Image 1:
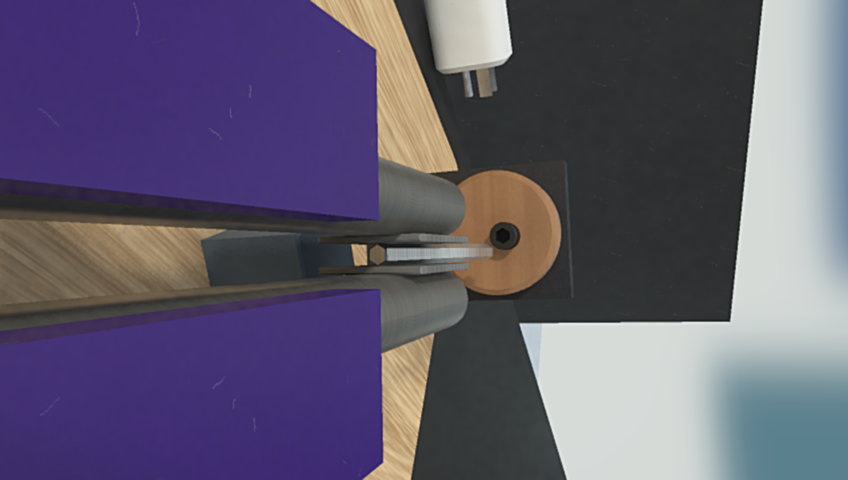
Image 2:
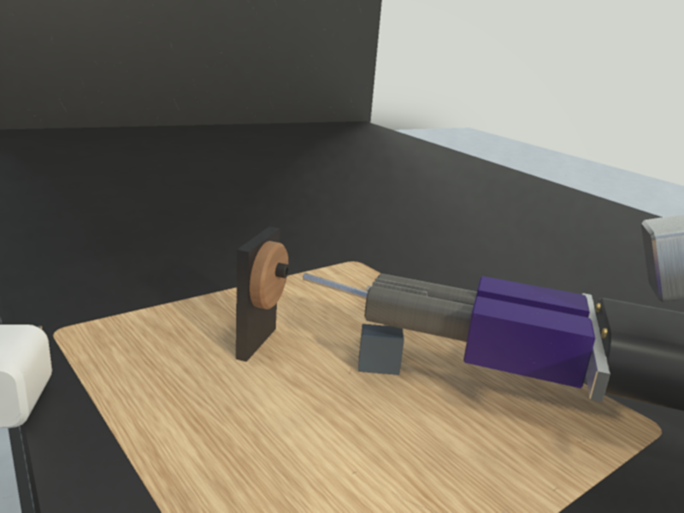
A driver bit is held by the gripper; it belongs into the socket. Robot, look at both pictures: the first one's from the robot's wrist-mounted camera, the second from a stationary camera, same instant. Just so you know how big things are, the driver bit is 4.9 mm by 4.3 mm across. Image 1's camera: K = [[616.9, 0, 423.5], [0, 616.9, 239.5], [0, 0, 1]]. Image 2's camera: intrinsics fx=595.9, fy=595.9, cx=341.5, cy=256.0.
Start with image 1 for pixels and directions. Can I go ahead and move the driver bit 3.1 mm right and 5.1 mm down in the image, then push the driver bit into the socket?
Not yet. That move goes the wrong way. Tilt the driver bit's rear end 6 deg right, pivoting on its tip. Shift the driver bit 3.1 mm right and 5.1 mm up in the image. Then push it straight in.
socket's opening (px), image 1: (502, 235)
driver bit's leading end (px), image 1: (486, 251)
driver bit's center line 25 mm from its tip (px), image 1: (454, 252)
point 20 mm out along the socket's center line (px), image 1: (487, 234)
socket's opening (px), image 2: (286, 271)
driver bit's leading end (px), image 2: (303, 276)
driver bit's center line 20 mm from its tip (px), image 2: (334, 285)
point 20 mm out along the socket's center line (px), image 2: (317, 277)
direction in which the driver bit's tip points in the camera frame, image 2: [-0.94, -0.27, 0.21]
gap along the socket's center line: 9.2 mm
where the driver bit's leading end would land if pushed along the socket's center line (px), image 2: (289, 273)
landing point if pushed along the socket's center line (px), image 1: (493, 251)
